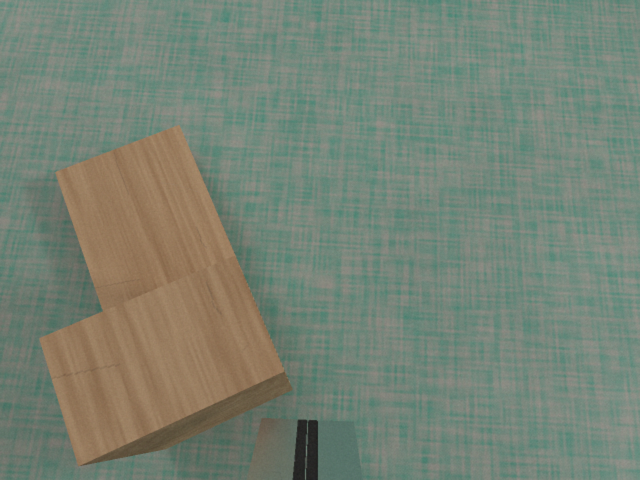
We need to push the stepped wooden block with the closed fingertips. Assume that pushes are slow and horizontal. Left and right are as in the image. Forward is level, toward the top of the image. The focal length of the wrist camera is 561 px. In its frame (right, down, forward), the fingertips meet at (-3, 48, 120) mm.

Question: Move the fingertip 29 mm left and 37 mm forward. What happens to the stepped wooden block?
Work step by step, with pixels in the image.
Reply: The push goes from (305, 463) to (184, 294).
In the image, it goes mostly up.
The center of mass is at (178, 315). Projected to the push's height, it's at (138, 281).
The push's line passes right of the center of mass.
Pushing up, right of the center of mass, turns it counterclockwise.
Answer: It slides, and turns counterclockwise by about 10° (seen from above).
